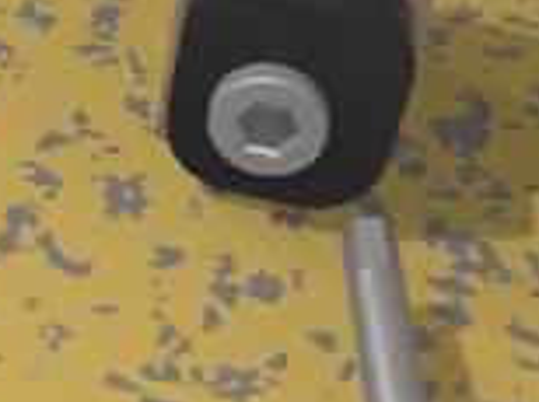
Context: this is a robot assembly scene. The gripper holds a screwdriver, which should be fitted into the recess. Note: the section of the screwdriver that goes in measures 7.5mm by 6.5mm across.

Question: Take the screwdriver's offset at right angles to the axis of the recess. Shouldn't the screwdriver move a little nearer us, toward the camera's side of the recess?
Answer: Yes
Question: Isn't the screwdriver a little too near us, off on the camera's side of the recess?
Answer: No
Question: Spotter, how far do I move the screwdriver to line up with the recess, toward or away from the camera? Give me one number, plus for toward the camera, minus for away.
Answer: +6.2 mm
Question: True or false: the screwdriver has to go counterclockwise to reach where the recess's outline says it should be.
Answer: False.
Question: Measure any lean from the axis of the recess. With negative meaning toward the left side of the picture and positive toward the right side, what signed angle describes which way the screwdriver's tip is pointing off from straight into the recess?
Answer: -8°
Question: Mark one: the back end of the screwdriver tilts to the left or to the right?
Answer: right
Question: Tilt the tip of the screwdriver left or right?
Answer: Right
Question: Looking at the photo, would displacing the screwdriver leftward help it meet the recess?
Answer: Yes
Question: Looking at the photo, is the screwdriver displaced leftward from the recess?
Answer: No
